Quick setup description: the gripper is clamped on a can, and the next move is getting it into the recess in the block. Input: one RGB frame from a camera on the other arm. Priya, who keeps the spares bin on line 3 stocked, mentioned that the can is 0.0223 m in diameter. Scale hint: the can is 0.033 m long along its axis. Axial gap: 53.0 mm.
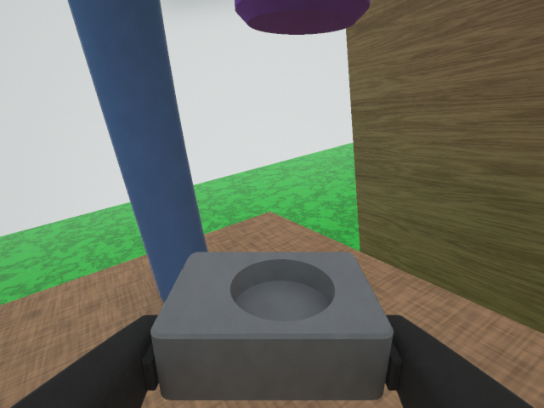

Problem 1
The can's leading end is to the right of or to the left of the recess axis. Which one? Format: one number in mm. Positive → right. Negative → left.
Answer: 2.6

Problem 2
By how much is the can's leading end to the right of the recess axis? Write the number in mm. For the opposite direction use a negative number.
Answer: 2.6
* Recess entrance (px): (282, 285)
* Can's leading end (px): (300, 24)
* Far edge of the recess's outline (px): (283, 259)
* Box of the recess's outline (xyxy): [230, 259, 334, 321]
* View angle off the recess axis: 56°
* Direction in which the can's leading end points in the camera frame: [0.00, 0.94, 0.33]
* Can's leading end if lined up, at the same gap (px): (285, 25)
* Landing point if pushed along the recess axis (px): (293, 287)
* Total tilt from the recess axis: 0°
